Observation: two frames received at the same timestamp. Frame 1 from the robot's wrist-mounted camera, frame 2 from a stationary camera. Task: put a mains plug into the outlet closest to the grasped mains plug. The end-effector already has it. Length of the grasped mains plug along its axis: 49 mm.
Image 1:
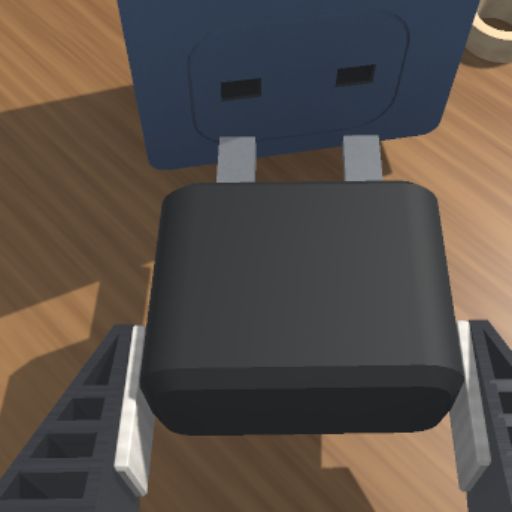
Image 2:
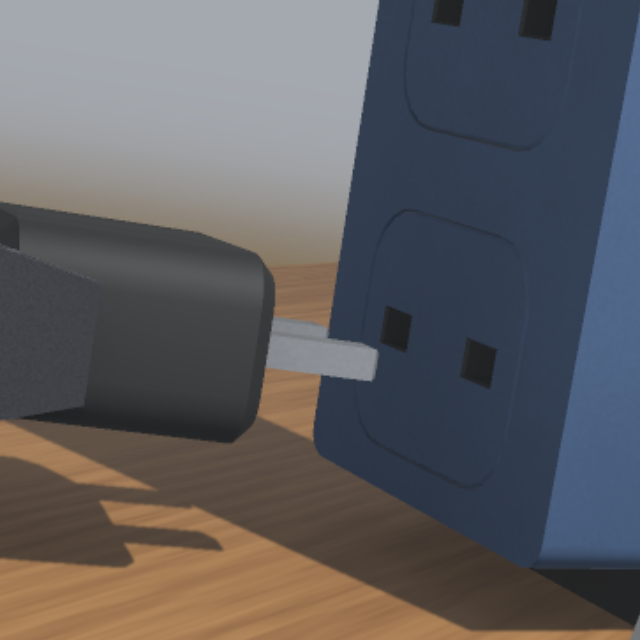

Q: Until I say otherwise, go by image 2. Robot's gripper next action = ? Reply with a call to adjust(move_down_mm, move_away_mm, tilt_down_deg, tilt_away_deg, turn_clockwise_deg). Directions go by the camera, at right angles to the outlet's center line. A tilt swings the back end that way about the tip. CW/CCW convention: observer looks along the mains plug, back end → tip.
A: adjust(-1.6, -2.7, 3, -11, 3)

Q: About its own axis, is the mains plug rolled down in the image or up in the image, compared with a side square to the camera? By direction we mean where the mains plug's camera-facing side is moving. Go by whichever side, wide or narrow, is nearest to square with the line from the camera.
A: down
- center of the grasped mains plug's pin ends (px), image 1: [299, 141]
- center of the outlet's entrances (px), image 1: [299, 82]
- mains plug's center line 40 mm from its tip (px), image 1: [301, 352]
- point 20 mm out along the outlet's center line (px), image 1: [322, 168]
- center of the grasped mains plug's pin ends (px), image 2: [345, 350]
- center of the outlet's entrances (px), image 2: [435, 345]
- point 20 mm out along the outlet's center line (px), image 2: [301, 335]
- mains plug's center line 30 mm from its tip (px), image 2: [119, 320]
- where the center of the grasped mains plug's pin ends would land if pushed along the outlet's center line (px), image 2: [424, 356]
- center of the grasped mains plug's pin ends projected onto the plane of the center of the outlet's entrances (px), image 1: [286, 91]

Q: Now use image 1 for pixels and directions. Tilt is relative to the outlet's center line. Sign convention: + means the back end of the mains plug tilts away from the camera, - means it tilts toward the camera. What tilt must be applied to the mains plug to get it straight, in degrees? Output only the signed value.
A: +3.9

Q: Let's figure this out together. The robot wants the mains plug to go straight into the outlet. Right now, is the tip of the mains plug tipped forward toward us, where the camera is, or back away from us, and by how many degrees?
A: Back away from us, 3.9 degrees.
